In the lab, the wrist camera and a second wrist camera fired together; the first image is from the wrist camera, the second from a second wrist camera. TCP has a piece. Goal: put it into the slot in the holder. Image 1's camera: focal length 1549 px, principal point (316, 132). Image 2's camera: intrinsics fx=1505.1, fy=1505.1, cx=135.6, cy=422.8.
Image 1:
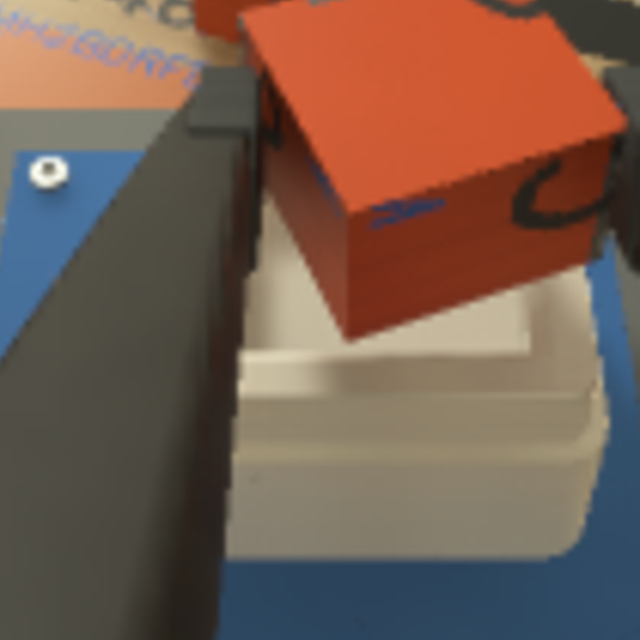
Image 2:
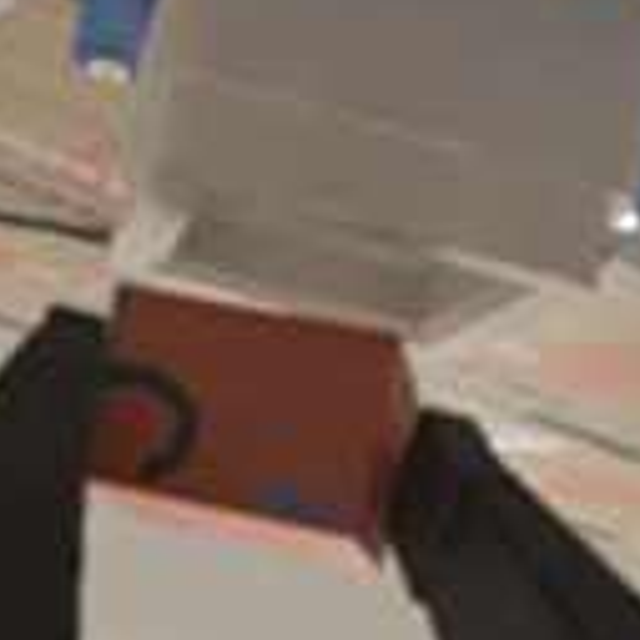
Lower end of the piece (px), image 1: (418, 201)
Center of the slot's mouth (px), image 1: (377, 228)
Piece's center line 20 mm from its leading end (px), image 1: (427, 69)
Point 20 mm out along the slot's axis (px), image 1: (383, 106)
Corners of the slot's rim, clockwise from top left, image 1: (240, 125), (507, 125), (533, 343), (230, 343)
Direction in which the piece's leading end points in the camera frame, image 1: [0.00, 0.68, 0.73]
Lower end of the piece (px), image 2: (278, 343)
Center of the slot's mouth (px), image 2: (323, 278)
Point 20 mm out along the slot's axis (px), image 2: (282, 453)
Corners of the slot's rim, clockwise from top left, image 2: (209, 200), (514, 287), (416, 341), (162, 271)
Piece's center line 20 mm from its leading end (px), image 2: (234, 525)
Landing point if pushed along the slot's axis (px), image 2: (298, 260)
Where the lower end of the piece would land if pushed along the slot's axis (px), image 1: (414, 255)
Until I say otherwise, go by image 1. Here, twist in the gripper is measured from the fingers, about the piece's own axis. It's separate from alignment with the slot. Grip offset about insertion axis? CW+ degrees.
-22.0°
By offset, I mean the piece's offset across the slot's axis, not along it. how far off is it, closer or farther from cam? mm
closer, 3.7 mm
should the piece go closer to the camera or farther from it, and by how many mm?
farther from the camera, 3.7 mm
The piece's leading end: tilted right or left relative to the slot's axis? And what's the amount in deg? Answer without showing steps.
0.0 deg
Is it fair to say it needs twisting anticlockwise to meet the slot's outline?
No
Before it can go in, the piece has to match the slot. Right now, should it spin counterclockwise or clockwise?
clockwise
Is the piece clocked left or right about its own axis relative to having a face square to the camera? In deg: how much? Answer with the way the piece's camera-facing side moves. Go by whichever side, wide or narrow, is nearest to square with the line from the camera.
Right, 27.7 deg
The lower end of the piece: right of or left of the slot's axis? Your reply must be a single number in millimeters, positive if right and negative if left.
4.3
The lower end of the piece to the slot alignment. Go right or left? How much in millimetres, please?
Left, 4.3 mm
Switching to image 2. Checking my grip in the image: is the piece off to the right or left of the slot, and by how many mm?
Left, 3.2 mm
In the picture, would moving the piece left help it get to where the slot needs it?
No
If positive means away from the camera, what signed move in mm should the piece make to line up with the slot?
+4.7 mm
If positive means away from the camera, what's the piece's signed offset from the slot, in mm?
-4.7 mm
